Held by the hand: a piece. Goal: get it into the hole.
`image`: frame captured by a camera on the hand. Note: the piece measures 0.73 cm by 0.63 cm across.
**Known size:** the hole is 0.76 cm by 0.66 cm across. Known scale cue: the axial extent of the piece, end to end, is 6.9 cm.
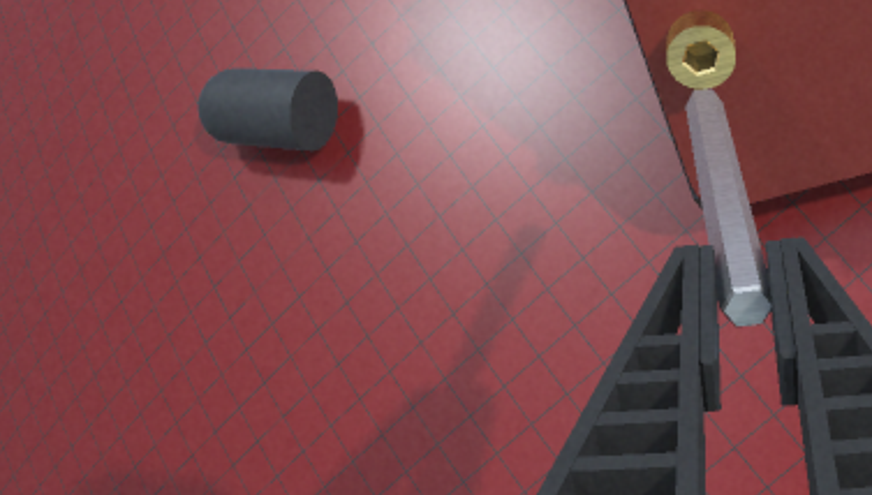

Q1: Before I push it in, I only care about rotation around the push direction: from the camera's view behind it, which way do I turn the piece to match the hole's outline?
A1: Counterclockwise
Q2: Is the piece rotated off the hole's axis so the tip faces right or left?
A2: Left
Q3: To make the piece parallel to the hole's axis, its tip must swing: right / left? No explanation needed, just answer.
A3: Right
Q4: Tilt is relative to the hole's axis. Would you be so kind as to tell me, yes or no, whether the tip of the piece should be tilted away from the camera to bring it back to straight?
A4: No
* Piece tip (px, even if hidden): (703, 103)
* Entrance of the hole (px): (701, 58)
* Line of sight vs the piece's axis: 23 degrees
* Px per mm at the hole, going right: 4.6
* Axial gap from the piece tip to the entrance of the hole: 22 mm
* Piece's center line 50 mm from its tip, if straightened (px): (712, 253)
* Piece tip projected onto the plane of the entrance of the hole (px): (701, 57)
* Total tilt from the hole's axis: 5 degrees
